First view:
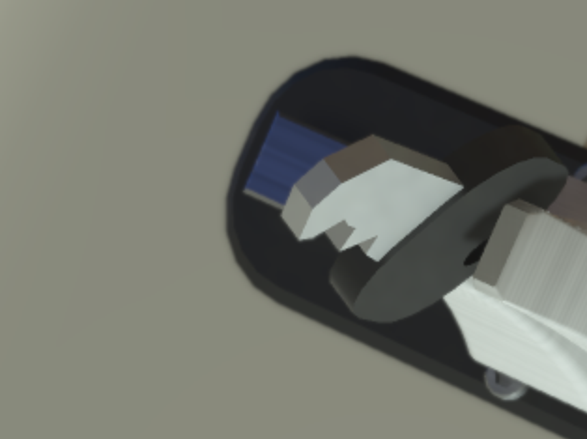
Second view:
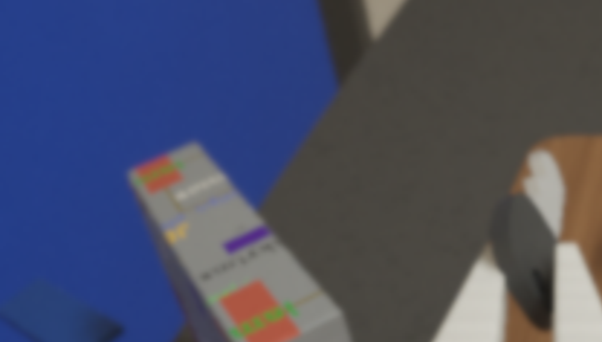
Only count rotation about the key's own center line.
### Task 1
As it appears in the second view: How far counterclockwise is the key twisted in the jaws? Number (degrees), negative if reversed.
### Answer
28
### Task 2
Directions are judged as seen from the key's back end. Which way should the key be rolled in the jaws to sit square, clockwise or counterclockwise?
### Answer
clockwise
